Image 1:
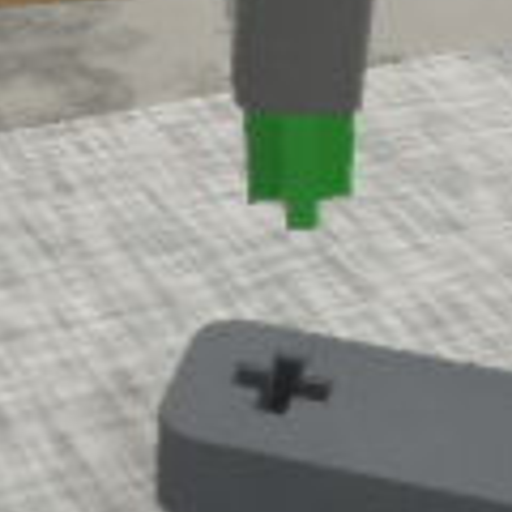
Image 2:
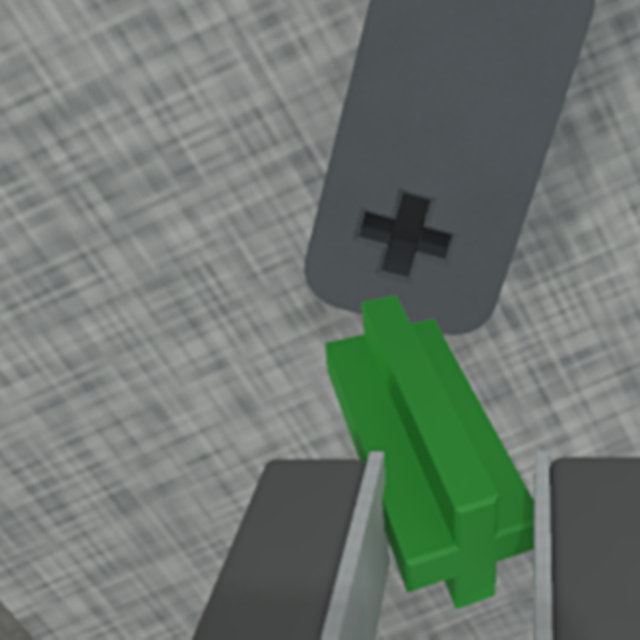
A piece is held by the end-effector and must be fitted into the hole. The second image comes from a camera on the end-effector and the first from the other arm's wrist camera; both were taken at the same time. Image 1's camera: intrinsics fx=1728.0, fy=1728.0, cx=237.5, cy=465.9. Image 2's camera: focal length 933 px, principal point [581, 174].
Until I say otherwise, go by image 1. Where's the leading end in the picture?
[299, 190]

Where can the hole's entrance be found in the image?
[280, 381]

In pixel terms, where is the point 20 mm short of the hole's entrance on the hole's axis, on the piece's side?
[290, 281]

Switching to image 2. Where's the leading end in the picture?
[380, 342]

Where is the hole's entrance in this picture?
[405, 237]

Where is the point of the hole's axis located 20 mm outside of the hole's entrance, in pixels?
[392, 288]

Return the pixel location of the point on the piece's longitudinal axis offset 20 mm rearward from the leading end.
[420, 431]

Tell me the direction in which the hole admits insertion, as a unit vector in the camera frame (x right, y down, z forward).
[-0.07, -0.36, 0.93]

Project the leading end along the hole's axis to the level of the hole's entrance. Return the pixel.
[406, 237]

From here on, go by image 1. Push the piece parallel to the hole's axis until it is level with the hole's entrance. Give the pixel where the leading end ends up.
[280, 382]

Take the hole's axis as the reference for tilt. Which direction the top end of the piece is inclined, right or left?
It is inclined to the left.

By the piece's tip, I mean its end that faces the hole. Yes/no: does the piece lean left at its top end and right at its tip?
yes

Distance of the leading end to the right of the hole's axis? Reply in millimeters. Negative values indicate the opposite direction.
0.1

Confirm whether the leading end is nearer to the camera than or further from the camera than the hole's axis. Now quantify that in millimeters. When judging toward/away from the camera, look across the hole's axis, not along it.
nearer, 0.1 mm

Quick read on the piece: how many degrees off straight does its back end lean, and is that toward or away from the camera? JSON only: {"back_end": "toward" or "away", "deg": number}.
{"back_end": "toward", "deg": 22}

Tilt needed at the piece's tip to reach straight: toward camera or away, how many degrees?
Toward, 22°

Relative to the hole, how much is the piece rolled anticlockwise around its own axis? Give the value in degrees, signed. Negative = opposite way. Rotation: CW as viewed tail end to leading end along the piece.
17

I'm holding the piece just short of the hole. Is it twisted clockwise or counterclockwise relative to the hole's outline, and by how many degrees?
Counterclockwise, 17 degrees.

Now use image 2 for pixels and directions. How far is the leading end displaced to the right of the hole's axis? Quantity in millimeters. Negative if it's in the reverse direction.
0.1

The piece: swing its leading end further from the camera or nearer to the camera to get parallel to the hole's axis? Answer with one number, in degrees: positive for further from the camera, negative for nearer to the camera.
1
